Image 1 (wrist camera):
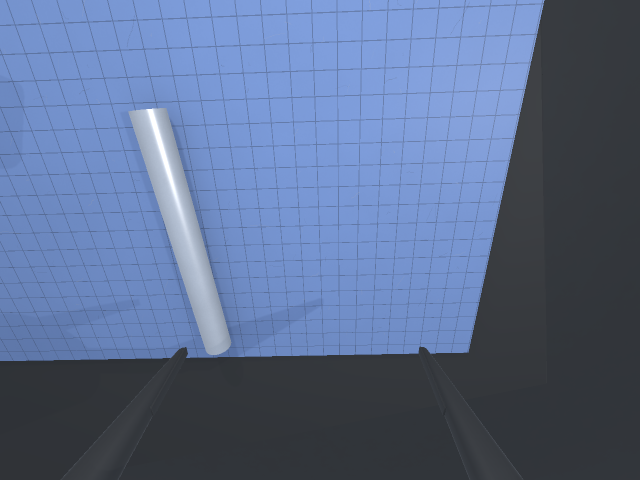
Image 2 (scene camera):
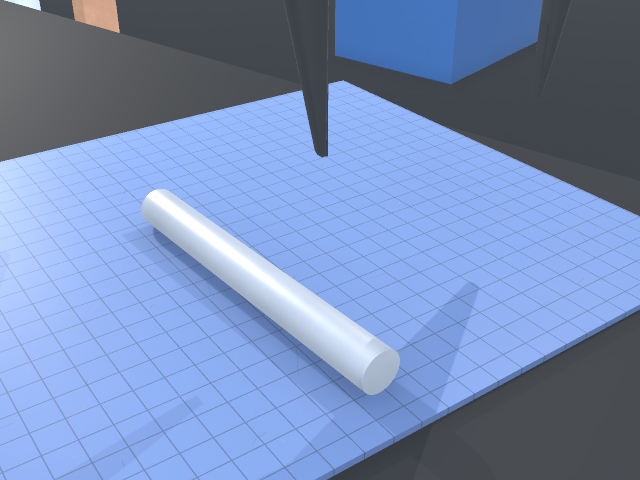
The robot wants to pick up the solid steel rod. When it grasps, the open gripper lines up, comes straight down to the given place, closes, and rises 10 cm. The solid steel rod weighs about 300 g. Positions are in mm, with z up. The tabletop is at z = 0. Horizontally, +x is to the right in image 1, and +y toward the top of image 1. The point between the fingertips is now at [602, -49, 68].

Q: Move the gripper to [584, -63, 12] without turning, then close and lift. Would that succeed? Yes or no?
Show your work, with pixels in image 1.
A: Open fingertips: [198, 303] and [362, 302]
Their height above the table: 12 mm
Way in: a finger hits the solid steel rod at [194, 305].
Answer: No

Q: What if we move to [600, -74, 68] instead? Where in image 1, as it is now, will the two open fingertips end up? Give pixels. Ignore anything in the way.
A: [192, 388] and [407, 388]

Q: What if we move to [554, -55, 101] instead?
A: [29, 425] and [313, 425]

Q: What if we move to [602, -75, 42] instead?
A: [213, 352] and [399, 352]

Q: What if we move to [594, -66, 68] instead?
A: [176, 377] and [396, 377]
